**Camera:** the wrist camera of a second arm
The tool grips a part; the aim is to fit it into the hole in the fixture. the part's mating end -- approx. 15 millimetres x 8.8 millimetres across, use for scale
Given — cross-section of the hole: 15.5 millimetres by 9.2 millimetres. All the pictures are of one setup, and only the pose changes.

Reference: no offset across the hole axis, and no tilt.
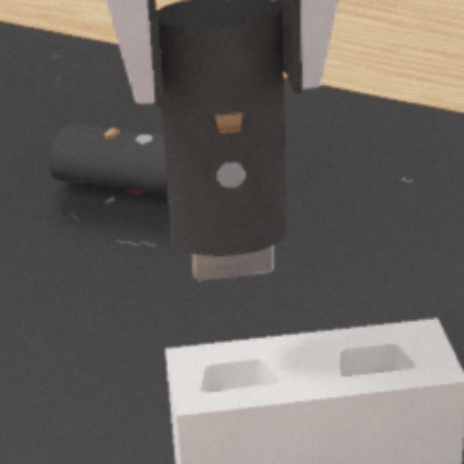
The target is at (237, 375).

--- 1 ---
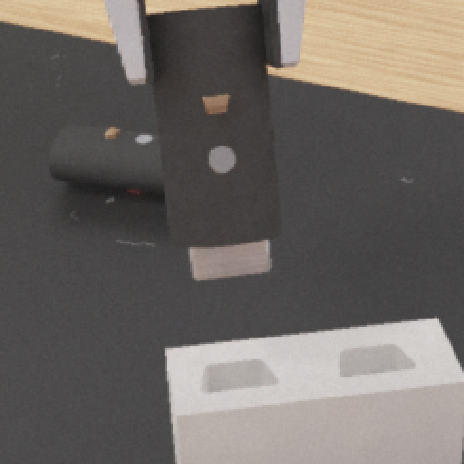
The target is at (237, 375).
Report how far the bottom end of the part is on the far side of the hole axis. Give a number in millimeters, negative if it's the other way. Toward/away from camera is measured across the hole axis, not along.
5
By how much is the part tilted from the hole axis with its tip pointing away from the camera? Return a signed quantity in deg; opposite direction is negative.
-18
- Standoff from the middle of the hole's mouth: 21 mm

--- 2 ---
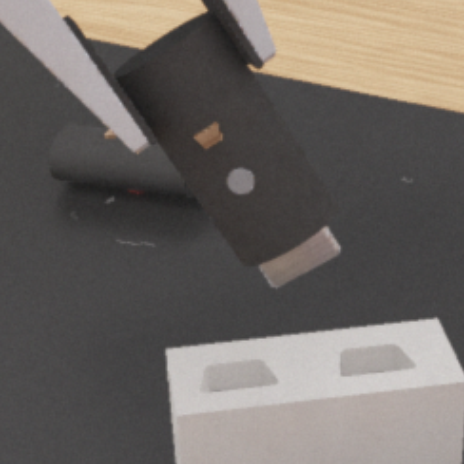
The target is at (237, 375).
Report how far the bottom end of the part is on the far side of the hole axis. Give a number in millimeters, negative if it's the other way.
3
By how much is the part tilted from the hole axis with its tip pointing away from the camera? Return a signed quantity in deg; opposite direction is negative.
-8
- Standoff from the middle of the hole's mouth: 24 mm

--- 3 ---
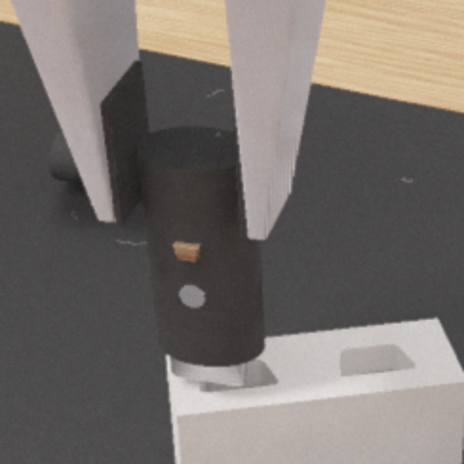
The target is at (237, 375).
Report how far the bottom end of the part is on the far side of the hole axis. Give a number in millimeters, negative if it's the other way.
-1
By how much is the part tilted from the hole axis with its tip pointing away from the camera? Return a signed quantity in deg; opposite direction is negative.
3
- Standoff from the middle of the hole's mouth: 3 mm

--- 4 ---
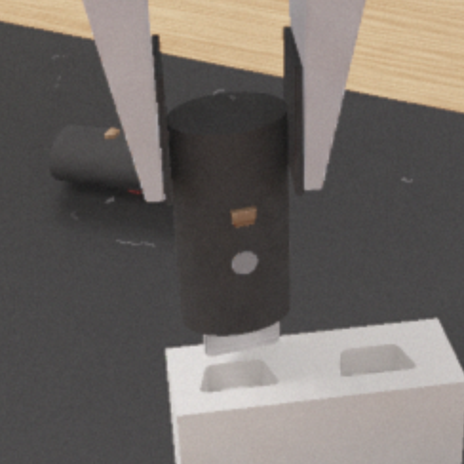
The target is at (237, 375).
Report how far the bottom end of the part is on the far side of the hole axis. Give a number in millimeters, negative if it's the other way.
2
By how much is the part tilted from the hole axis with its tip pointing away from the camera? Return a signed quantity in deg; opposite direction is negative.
3
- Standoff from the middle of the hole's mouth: 7 mm

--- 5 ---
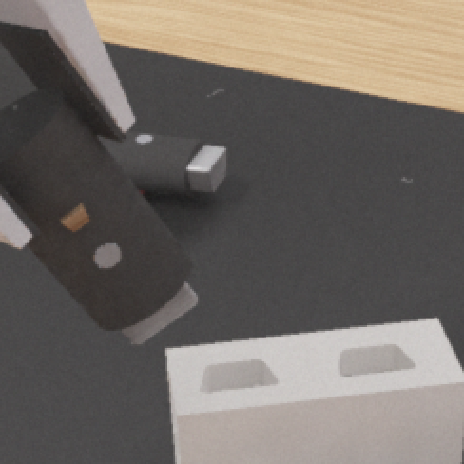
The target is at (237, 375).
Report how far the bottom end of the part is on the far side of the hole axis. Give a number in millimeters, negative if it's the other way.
-1
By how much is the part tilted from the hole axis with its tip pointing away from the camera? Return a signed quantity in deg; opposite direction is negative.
10
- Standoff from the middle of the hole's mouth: 17 mm
